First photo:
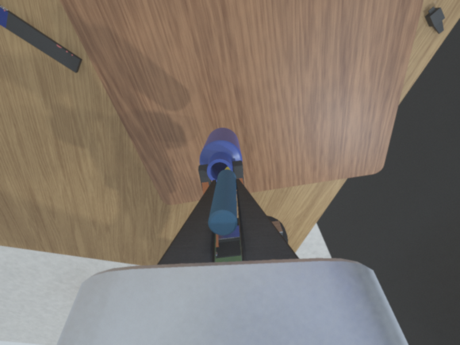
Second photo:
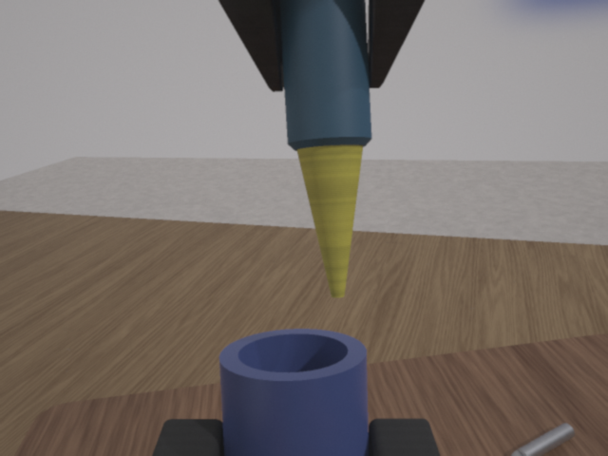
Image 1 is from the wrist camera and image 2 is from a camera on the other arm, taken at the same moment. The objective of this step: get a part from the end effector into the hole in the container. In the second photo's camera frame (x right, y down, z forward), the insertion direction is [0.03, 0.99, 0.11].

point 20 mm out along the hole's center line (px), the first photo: (218, 180)

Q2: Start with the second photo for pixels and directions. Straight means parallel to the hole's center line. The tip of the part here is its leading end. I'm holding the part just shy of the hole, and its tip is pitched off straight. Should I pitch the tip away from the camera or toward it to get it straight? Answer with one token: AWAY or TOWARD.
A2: AWAY

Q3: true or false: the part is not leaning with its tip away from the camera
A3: true
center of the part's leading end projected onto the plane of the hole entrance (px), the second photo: (339, 339)
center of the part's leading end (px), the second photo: (337, 296)
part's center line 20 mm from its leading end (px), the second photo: (330, 166)
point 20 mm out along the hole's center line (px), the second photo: (287, 215)
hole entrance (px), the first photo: (219, 171)
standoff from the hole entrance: 0.68 cm
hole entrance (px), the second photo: (293, 351)
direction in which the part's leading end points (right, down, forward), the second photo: [0.06, 1.00, 0.08]

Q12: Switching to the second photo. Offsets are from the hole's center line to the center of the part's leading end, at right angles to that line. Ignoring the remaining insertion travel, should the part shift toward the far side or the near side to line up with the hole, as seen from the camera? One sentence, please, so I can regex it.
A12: It should shift toward the near side.

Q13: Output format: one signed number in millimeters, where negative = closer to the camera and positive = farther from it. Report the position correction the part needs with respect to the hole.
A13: -4.7
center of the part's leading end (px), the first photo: (227, 168)
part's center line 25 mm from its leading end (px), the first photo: (226, 178)
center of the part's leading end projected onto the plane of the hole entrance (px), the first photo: (227, 165)

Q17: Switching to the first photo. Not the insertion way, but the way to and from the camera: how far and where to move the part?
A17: 5.7 mm farther from the camera

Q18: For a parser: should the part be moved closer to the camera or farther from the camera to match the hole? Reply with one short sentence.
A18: It should be moved farther from the camera.
